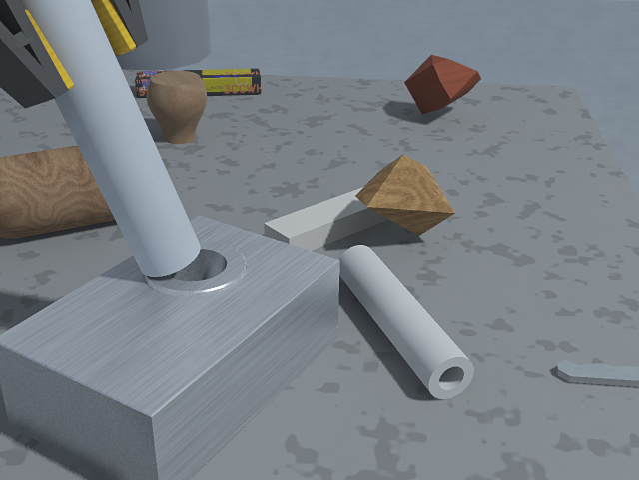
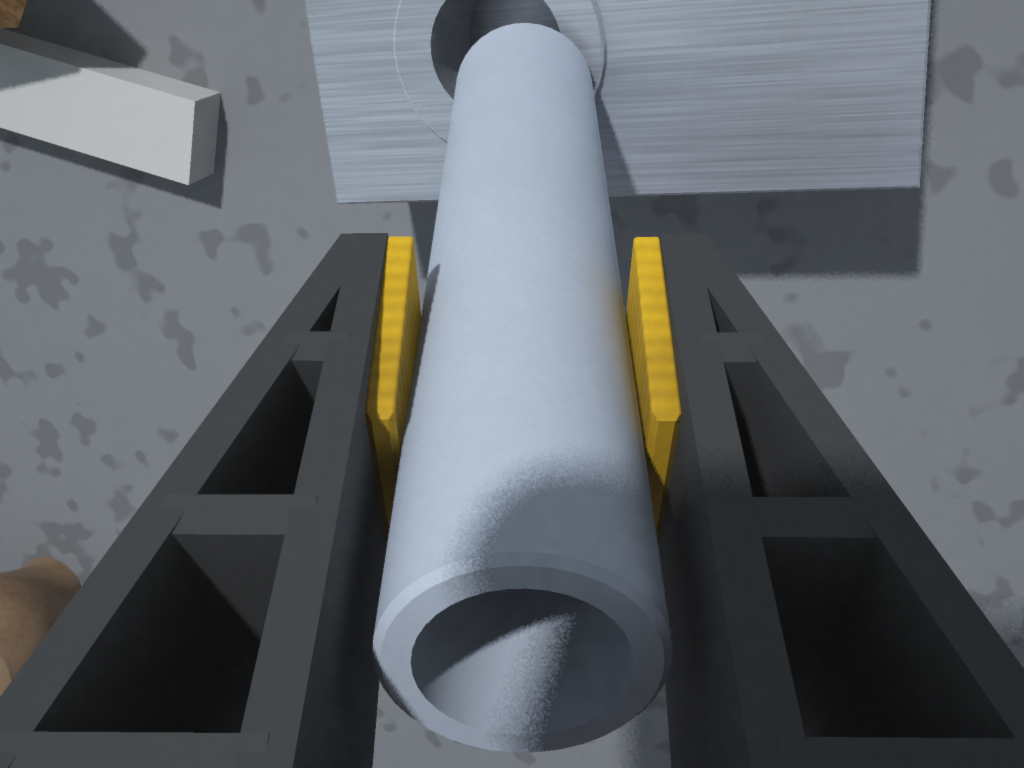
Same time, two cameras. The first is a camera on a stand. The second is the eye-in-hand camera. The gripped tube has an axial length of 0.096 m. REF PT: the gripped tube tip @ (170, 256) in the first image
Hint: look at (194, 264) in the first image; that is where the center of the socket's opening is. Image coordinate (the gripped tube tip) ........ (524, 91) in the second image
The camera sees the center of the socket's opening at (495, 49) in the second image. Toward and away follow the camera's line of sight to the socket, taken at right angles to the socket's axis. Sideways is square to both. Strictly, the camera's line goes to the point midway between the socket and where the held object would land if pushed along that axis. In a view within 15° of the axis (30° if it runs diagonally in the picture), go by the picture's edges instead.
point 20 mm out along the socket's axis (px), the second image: (450, 72)
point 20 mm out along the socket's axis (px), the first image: (190, 202)
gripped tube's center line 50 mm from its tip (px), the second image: (523, 279)
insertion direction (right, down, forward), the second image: [0.25, -0.41, 0.88]
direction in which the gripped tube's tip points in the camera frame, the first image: [0.28, 0.80, 0.53]
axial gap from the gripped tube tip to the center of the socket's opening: 2.9 mm
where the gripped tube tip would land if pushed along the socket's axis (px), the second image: (529, 88)
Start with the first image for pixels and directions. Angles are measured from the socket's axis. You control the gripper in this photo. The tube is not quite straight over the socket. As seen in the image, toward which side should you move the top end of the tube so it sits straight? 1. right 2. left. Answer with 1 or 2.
1
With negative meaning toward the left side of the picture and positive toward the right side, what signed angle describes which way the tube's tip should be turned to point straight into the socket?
-18°
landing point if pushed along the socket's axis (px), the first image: (171, 265)
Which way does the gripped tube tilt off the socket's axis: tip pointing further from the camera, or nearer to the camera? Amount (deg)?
further, 1°
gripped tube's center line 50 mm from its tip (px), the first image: (96, 102)
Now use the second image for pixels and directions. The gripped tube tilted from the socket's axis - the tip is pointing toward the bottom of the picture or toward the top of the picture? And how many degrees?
up, 16°
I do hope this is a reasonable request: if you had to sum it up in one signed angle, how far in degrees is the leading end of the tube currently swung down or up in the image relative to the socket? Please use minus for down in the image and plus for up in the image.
+16°
